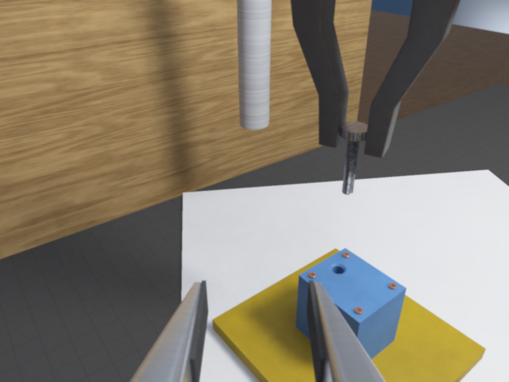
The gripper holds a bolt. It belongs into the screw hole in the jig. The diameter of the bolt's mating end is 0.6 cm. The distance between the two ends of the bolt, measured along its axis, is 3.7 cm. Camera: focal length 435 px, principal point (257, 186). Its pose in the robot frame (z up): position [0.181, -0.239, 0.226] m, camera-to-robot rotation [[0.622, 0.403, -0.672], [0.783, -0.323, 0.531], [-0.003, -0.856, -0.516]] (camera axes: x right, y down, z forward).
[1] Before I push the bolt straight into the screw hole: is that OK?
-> Yes. It's lined up and straight, so guide it straight in.
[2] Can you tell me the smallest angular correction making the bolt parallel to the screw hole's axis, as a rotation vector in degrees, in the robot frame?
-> [0, 0, 0]
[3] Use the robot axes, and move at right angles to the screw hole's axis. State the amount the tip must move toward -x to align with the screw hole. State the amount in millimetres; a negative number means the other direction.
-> +0.3
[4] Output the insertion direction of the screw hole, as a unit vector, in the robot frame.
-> [0.00, 0.00, -1.00]
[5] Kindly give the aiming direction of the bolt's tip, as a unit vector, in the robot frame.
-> [0.00, 0.00, -1.00]
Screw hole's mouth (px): (338, 268)
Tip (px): (347, 192)
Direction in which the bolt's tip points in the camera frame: [0.00, 0.86, 0.52]
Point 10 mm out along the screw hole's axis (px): (339, 255)
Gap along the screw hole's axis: 53.2 mm
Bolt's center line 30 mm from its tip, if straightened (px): (353, 140)
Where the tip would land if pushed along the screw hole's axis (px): (338, 269)
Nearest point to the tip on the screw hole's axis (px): (347, 191)
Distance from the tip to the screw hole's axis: 0.5 mm
